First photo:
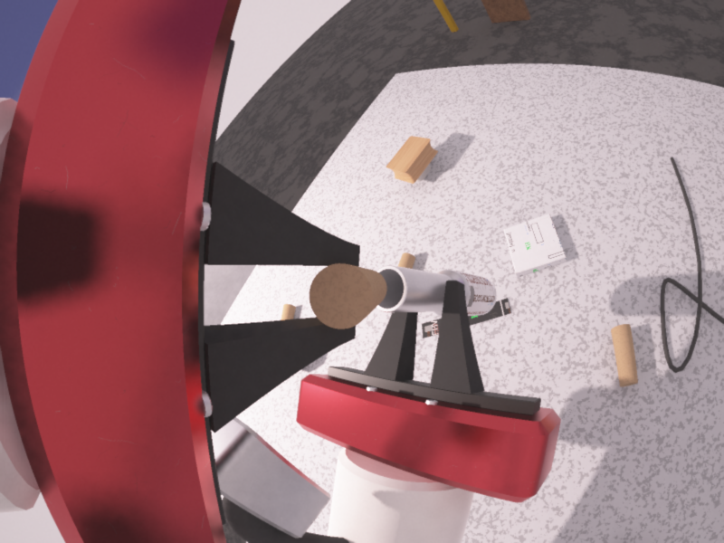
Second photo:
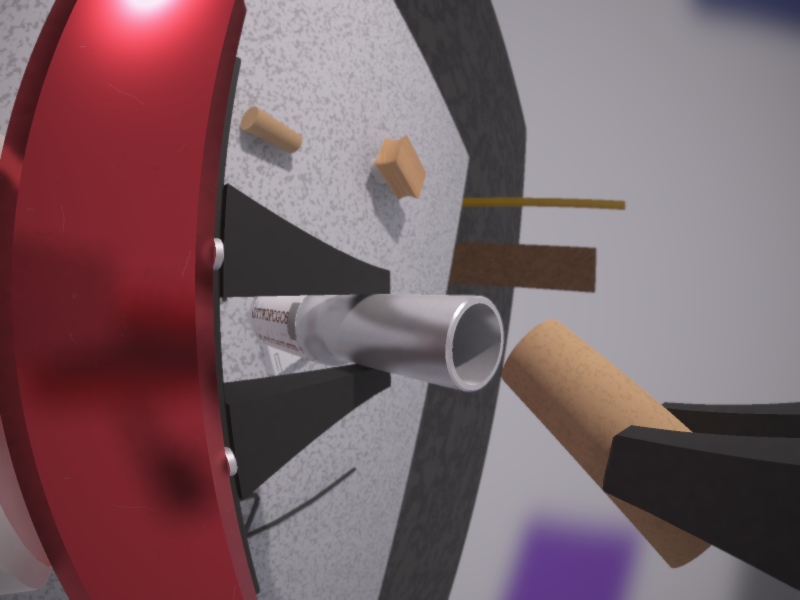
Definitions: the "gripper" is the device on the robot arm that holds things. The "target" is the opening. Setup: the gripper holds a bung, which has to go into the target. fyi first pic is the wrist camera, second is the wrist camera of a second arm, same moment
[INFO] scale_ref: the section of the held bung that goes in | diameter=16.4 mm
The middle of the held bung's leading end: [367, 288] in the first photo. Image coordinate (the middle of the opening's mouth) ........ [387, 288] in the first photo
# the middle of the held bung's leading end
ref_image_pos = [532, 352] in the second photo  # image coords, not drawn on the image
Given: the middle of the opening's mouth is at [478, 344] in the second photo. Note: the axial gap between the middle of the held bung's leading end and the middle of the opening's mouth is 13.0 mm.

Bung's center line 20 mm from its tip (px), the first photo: [358, 291]
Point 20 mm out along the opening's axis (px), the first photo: [355, 286]
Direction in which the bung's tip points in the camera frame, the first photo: [0.18, 0.00, 0.98]
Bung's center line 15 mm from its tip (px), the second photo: [589, 405]
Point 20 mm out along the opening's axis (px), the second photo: [567, 354]
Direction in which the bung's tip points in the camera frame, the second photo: [-0.49, -0.54, 0.68]
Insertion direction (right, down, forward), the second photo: [-0.66, -0.02, 0.75]
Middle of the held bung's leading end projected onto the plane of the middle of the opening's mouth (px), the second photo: [477, 345]
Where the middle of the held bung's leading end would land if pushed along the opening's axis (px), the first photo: [387, 289]

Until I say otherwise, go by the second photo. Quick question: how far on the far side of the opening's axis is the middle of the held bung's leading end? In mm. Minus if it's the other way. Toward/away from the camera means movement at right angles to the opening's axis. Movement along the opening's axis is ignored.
-0.5

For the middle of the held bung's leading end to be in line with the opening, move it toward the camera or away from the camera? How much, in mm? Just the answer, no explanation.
0.5 mm away

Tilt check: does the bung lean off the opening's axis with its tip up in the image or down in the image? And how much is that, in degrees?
32 degrees up

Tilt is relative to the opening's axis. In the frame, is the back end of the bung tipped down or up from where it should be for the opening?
down

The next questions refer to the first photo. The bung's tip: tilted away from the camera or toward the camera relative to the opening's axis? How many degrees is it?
32 degrees away

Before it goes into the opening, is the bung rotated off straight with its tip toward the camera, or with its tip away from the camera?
It's rotated with its tip away from the camera.
